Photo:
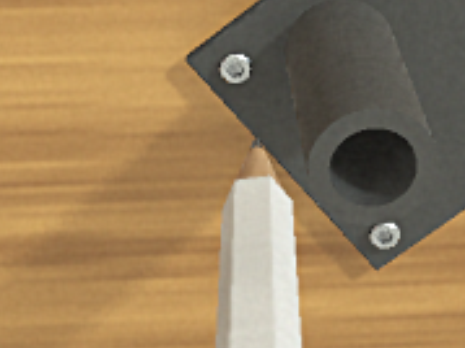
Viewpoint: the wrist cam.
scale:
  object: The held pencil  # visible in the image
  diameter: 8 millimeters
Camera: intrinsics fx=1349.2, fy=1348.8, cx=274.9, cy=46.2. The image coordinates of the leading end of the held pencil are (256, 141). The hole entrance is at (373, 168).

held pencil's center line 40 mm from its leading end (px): (257, 301)
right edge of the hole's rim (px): (416, 159)
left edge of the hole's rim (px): (329, 176)
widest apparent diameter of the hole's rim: 89 px
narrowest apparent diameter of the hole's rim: 77 px
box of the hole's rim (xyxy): [329, 128, 417, 206]
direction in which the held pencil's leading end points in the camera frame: [-0.02, -0.33, 0.94]
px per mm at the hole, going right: 7.8

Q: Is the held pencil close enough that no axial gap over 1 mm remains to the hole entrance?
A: yes
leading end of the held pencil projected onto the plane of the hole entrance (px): (256, 140)
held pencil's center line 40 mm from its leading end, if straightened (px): (278, 326)

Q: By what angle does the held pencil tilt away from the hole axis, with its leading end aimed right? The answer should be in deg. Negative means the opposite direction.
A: 2.1

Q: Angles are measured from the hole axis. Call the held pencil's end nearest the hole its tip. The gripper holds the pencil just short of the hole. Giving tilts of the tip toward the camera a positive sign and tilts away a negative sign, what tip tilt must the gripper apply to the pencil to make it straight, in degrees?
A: +4.7°

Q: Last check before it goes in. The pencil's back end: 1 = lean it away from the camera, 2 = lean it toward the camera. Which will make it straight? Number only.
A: 1

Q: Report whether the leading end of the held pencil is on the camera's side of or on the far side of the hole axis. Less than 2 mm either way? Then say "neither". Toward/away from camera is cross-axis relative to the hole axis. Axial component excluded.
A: camera's side

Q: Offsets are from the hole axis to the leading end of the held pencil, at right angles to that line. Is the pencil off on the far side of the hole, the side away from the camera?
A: No
